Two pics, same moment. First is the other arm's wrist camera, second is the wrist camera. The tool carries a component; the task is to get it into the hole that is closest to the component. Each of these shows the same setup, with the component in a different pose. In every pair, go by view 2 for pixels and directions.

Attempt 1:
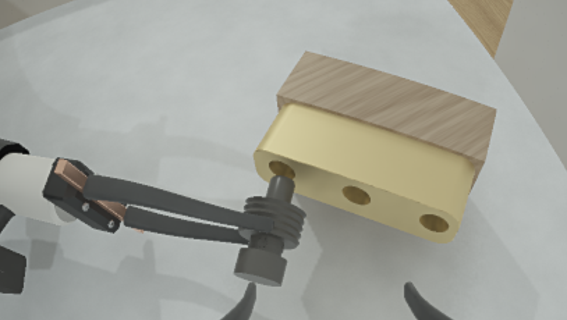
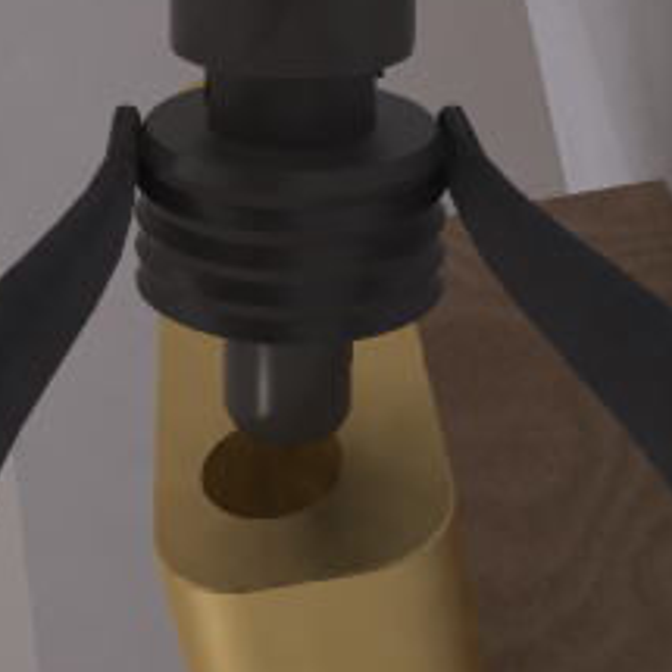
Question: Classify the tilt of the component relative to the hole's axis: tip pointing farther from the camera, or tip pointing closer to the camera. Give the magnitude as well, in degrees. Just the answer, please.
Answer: Closer, 8.7°
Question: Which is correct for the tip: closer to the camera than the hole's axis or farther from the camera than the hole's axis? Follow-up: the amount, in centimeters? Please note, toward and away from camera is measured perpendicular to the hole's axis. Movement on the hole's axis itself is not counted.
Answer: Farther, 0.26 cm
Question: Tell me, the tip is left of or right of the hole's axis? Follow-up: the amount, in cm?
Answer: Right, 0.31 cm

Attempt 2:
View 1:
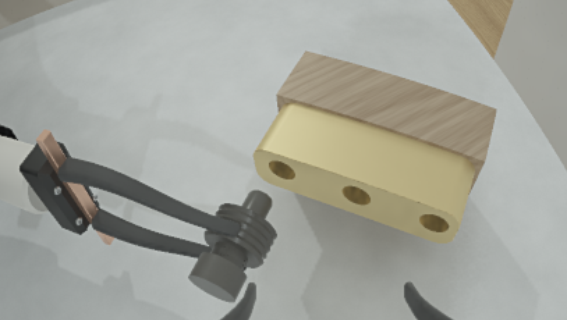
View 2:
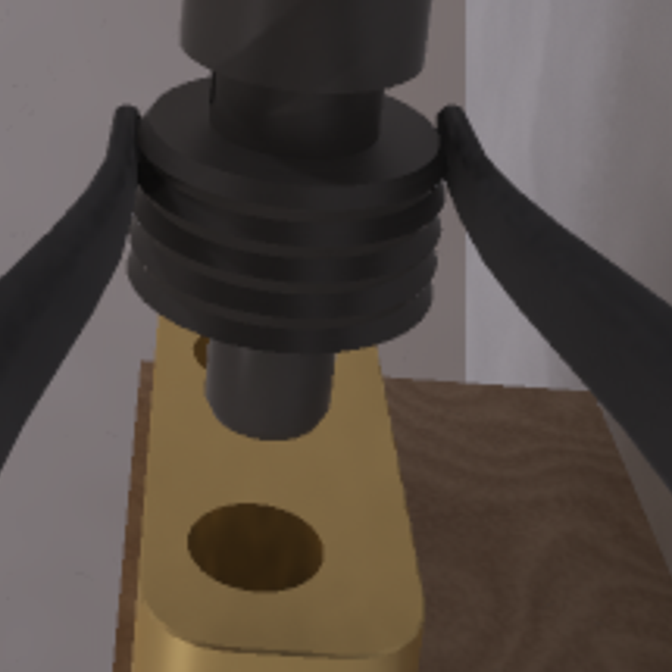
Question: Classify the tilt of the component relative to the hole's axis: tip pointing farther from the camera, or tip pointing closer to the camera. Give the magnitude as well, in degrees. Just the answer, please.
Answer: 0.0°
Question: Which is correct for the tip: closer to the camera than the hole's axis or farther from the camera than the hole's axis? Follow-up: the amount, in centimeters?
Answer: Closer, 0.26 cm
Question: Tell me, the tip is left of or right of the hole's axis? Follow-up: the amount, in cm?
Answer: Left, 0.04 cm

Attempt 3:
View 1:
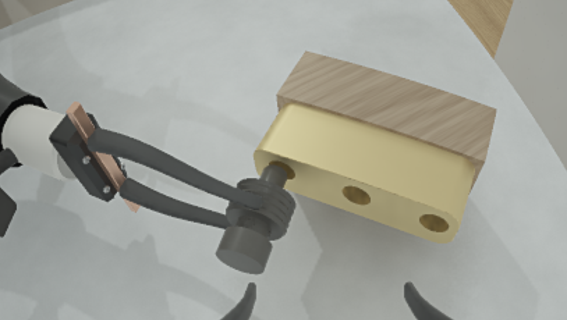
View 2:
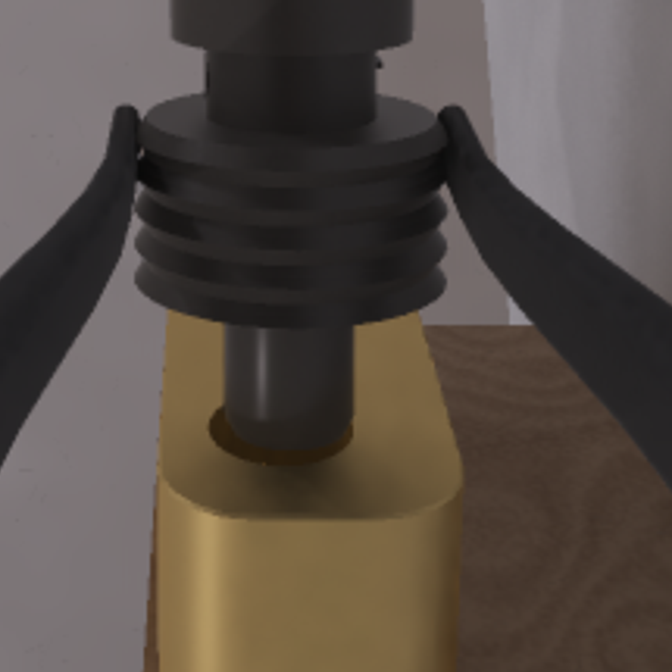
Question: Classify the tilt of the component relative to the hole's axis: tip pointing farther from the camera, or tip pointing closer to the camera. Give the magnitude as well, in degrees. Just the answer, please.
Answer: Closer, 6.4°
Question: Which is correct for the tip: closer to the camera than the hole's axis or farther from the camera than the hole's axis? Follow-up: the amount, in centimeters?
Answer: Closer, 0.29 cm
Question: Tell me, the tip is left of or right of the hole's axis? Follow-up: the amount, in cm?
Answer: Right, 0.10 cm

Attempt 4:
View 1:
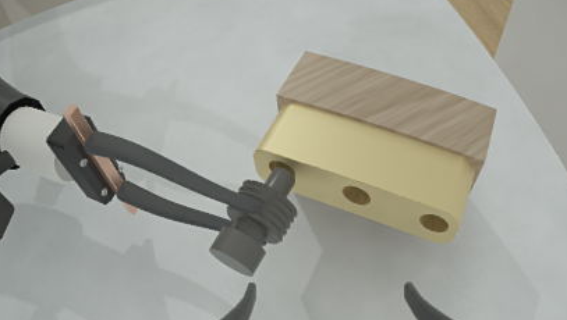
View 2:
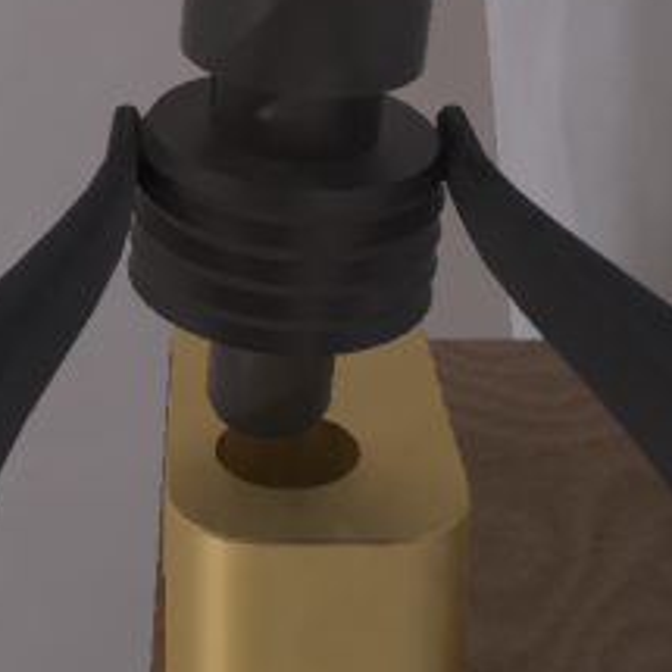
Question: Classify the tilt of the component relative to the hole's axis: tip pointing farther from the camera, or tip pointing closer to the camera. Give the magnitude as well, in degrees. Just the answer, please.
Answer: Farther, 4.7°
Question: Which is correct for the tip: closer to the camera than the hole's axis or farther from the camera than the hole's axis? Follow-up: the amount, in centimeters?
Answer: Farther, 0.39 cm
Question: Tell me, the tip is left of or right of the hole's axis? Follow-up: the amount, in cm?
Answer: Left, 0.26 cm

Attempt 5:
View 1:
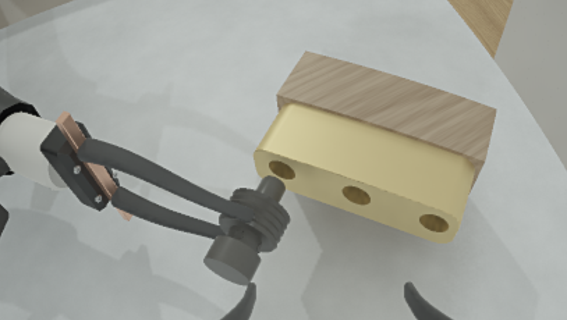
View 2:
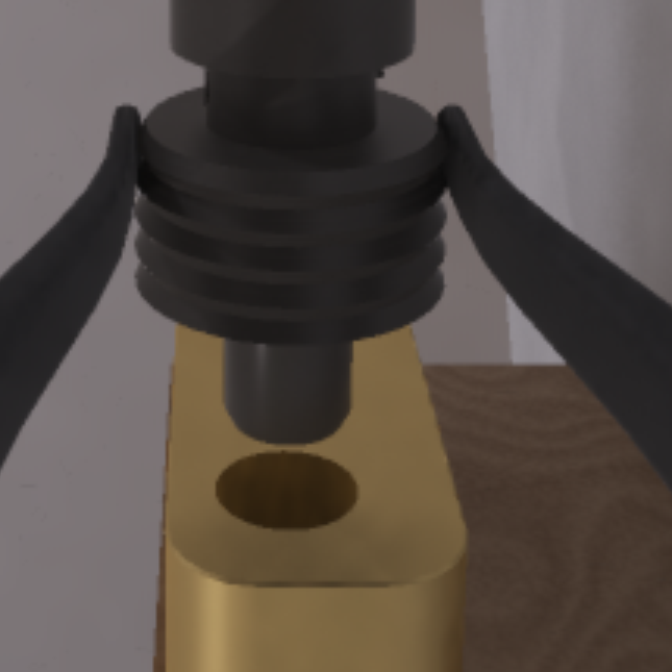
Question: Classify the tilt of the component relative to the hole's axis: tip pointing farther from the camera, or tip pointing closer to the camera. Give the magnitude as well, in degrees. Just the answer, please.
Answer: 0.0°
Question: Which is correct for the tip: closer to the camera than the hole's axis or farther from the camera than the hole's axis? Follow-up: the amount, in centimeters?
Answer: 0.00 cm
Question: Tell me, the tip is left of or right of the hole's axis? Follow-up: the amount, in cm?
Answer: 0.00 cm

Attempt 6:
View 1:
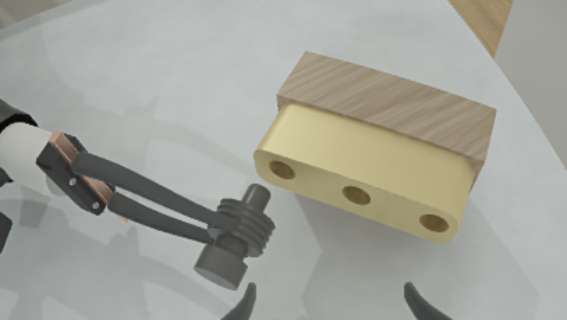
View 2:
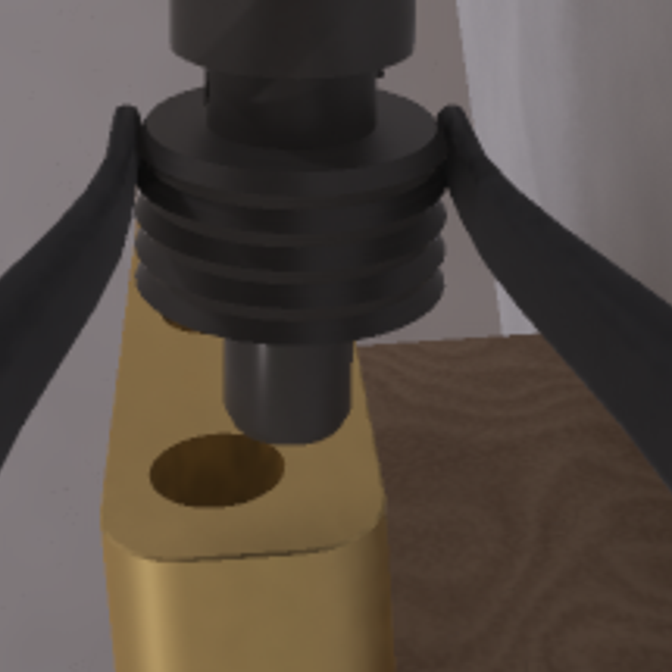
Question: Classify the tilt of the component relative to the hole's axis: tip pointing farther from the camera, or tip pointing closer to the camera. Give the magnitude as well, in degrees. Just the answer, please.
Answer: 0.0°
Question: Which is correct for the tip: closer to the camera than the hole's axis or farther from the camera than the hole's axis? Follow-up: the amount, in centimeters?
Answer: Closer, 0.94 cm
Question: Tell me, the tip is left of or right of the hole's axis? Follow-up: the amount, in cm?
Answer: Right, 0.92 cm
